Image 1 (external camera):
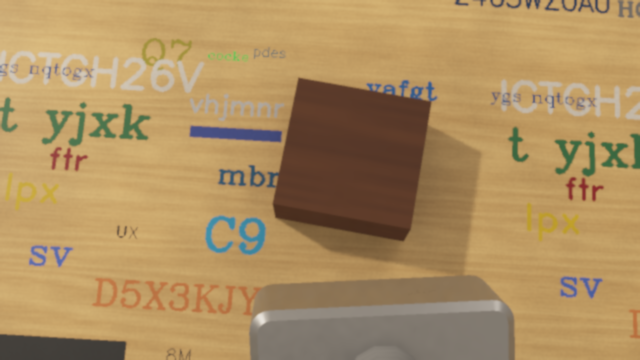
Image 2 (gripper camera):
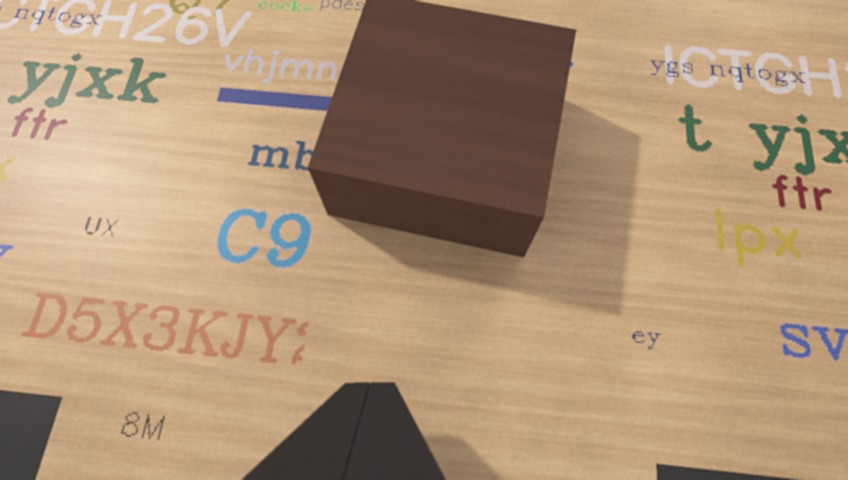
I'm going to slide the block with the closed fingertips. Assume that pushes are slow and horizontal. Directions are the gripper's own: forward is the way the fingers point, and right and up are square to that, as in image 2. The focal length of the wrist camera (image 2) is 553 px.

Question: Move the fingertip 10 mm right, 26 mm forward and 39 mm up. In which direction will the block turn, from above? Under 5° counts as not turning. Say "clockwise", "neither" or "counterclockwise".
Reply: neither

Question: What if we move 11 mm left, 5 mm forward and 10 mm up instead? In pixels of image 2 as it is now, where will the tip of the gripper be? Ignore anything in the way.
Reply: [316, 361]
